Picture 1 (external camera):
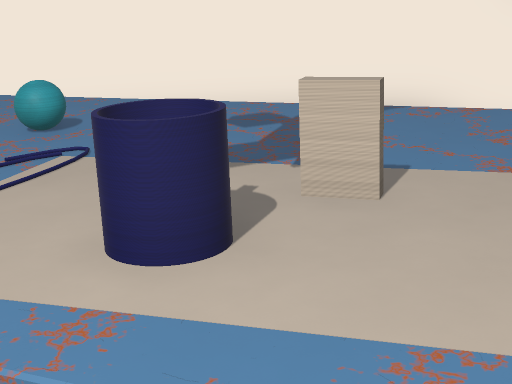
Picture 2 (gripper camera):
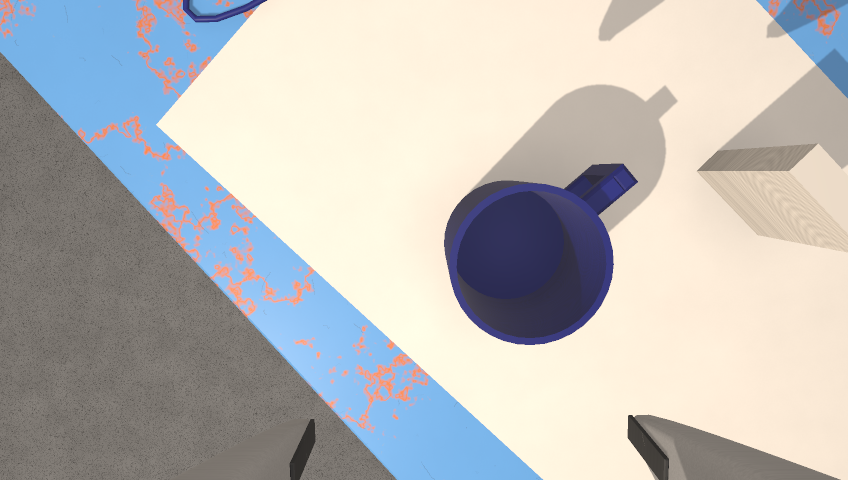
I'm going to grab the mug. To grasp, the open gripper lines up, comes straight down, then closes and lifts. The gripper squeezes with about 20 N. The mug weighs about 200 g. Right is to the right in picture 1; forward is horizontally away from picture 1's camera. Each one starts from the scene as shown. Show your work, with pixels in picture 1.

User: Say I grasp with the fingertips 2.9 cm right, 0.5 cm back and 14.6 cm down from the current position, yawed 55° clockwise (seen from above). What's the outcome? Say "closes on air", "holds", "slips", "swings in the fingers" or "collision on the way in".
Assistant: Open fingertips: (101, 162) and (222, 174)
Their height above the table: 5.7 cm
Way in: a finger hits the mug at (100, 116).
Answer: collision on the way in

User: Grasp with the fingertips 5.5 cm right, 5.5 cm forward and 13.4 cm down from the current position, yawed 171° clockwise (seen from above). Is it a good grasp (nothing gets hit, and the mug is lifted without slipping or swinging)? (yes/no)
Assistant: Open fingertips: (155, 132) and (264, 114)
Their height above the table: 6.9 cm
Way in: clear.
The fingers overlap it by 1.3 cm from their tips.
Width at the pads: 0.3 cm
Once gripped, the pads press on it head-on.
Weight: about 200 g
Center of mass: (170, 185), 3.2 cm horizontally from the middle of where it's gripped
The pads can hold that.
Answer: yes
